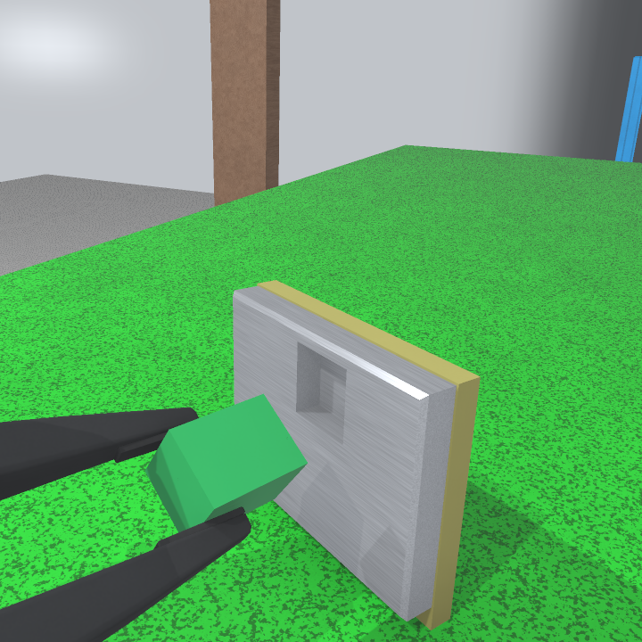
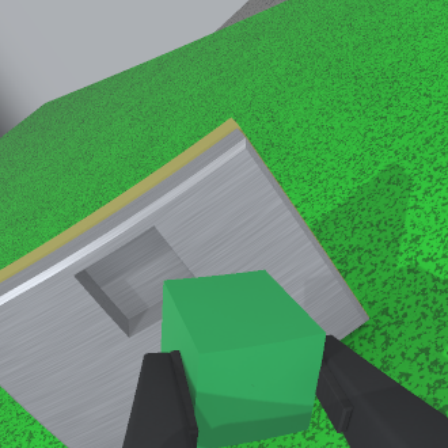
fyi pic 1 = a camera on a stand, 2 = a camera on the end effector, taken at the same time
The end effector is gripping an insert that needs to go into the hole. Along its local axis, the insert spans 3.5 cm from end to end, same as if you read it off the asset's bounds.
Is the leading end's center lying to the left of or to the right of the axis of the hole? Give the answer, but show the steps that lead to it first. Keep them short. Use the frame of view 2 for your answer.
Leading end at (212, 320), hole at (141, 284)
Gap along the axis ≈ 33.4 mm
Pushed straight in, it lands at (195, 262)
Its miss has a component of 57.1 px right
Scale that way ≈ 3.23 px/mm
Offset = 57.1 / 3.23 = 17.7 mm
Answer: Right

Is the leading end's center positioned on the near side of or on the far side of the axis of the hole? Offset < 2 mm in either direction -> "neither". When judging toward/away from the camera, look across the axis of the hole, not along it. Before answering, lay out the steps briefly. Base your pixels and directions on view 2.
View 2: leading end at (212, 320), hole at (141, 284)
View 1: leading end at (269, 447), hole at (319, 392)
Let g be the gap along the axis, d the offset away from view 2's camera, and s the offset to the right in view 2
s ≈ 17.7 mm
In view 2 it looks 11.8 mm out along the axis: 0.5 g + 0.86 d - 0.08 s = 11.8
In view 1 it looks 21.0 mm out along the axis: 0.84 g + 0.45 d - 0.3 s = 21.0
Solving: g = 33.5 mm, d = -4.1 mm
Answer: Near side

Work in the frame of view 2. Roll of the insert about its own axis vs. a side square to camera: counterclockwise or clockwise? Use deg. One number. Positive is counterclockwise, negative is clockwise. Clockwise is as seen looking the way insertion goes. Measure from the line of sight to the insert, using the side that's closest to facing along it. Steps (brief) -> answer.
Across its leading end, its midline runs from (161, 325) to (260, 313)
Square to the camera, that would run from (167, 345) to (257, 294)
So it's rolled about 28° clockwise
Answer: -28

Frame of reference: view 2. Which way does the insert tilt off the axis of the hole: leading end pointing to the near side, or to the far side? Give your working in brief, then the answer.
Leading end at (212, 320)
30 mm back along its center line: (250, 383)
If it were straight, that would be at (234, 393)
The difference has a component of 5.3 px to the near side
At about 3.25 px/mm, that's 5.3 / 3.25 = 1.6 mm
Its back end leans asin(1.6 / 30) = 3° that way, so its leading end points to the far side
Answer: Far side

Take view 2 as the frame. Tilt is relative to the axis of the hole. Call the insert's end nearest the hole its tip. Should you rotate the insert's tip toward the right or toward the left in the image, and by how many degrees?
Toward the right, 7°

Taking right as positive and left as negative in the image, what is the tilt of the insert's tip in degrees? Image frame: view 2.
-7°
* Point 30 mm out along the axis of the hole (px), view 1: (250, 413)
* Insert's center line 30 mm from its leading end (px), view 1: (191, 482)
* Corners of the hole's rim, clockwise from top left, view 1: (297, 341), (346, 369), (342, 445), (296, 411)
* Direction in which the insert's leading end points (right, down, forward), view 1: [0.72, -0.22, 0.66]
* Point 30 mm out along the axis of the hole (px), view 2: (146, 338)
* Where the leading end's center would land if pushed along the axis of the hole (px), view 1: (349, 420)

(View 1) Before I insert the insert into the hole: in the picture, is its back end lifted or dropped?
Dropped

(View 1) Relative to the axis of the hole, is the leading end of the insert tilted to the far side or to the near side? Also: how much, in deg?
Far side, 6°
